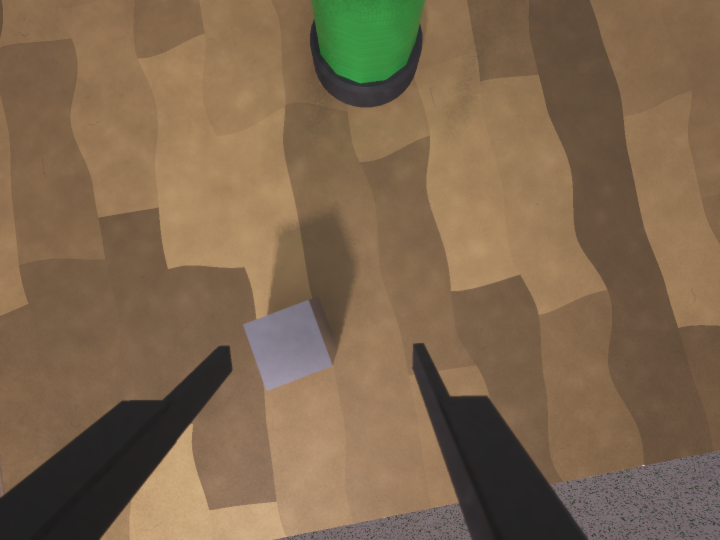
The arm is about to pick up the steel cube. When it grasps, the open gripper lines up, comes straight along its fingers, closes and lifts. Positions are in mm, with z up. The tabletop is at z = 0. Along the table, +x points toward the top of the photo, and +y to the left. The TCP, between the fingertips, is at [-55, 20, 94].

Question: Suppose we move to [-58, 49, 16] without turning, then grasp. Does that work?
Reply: Yes.

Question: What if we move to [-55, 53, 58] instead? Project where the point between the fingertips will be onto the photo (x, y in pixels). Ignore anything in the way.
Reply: [275, 340]

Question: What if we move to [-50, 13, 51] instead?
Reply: [342, 329]

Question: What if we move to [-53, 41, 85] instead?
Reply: [281, 348]

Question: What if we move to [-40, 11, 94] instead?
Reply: [341, 323]
